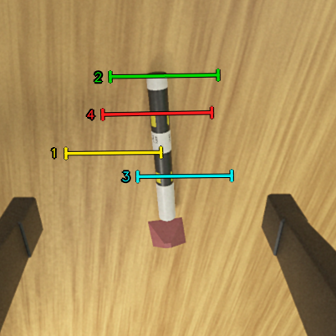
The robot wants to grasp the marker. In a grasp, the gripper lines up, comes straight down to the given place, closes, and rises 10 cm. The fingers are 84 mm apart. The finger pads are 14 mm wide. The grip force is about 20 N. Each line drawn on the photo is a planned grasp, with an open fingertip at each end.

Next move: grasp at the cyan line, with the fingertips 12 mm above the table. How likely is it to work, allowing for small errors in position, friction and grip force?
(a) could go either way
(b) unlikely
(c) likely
b
